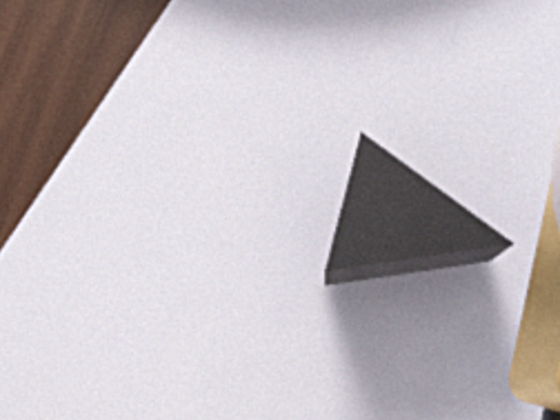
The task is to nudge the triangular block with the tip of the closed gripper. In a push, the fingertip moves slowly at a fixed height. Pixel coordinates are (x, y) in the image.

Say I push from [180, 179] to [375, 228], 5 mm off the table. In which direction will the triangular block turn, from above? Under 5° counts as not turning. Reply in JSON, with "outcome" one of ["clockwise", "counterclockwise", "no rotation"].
{"outcome": "no rotation"}
